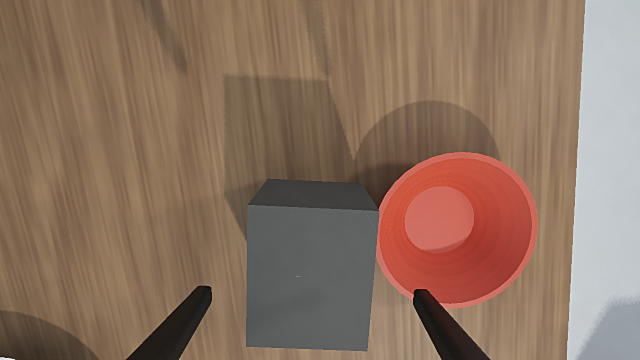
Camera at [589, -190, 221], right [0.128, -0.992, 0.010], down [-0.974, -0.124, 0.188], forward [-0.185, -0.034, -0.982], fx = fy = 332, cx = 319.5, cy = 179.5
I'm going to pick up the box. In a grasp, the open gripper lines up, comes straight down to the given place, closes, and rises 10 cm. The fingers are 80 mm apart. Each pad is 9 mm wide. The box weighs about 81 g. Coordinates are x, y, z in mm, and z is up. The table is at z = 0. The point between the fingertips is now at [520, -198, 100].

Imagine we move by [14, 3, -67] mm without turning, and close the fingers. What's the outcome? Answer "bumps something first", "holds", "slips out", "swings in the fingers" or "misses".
holds
